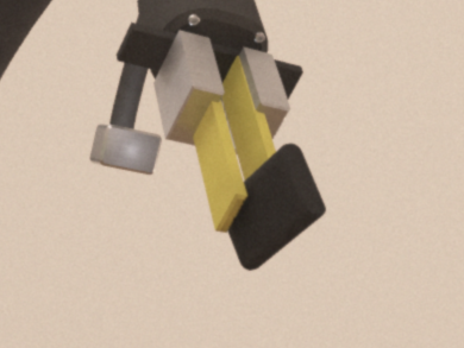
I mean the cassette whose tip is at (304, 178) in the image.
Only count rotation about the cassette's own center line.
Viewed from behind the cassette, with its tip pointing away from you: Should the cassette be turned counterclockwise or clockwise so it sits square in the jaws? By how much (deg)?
Counterclockwise, 22°
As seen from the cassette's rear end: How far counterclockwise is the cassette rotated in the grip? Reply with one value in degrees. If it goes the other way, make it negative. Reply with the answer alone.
-22
